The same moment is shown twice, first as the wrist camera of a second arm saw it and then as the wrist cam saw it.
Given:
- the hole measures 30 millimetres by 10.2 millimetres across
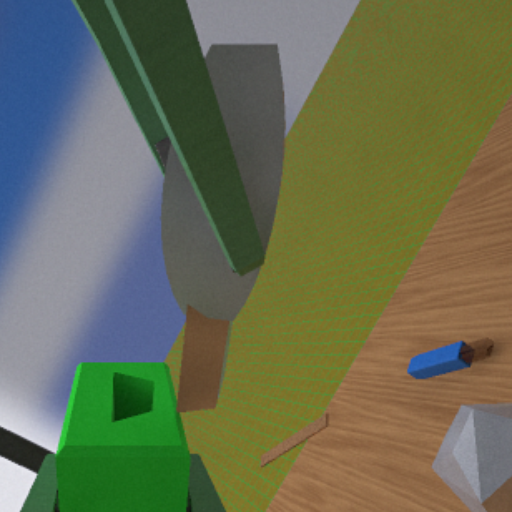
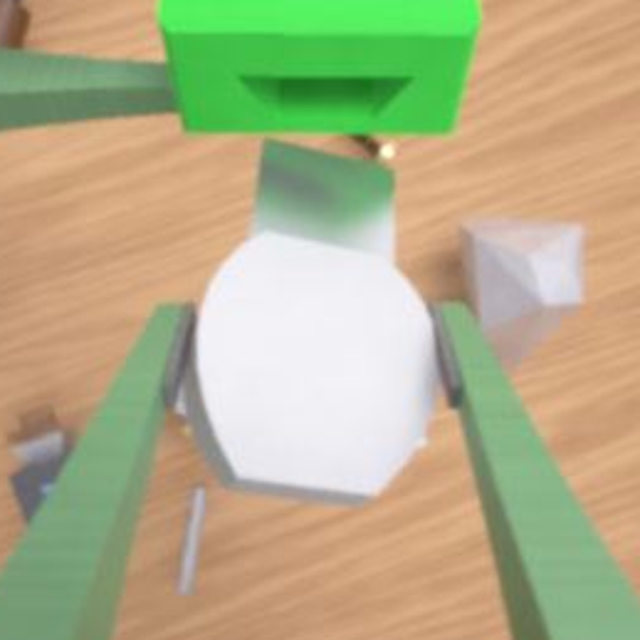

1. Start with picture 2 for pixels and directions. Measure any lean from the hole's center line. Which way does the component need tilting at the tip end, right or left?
Left
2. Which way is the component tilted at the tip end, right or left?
Right
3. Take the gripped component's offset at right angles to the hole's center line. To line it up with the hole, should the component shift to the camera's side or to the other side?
the camera's side
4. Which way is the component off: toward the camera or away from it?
Away from the camera, 16.4 mm.
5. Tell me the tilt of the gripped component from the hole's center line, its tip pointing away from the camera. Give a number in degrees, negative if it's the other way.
-1.7
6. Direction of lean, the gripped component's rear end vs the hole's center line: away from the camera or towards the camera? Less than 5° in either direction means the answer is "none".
none
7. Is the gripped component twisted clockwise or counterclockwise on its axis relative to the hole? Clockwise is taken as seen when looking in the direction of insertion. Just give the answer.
Clockwise
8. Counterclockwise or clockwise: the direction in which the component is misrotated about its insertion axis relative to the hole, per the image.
clockwise
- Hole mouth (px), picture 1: (133, 394)
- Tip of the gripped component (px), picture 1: (203, 391)
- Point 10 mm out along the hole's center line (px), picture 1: (134, 353)
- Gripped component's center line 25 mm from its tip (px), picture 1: (217, 283)
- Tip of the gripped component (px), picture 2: (324, 164)
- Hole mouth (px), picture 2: (325, 99)
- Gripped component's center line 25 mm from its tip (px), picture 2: (315, 277)
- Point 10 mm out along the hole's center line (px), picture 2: (325, 143)
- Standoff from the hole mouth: 0.7 mm
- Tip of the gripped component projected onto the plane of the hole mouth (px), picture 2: (324, 162)
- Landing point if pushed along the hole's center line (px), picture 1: (202, 394)
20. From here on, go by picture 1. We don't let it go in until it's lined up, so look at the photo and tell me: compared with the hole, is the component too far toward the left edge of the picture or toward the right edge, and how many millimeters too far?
Toward the right edge, 16.3 mm
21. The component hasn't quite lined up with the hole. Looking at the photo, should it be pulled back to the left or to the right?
It should be pulled back to the left.
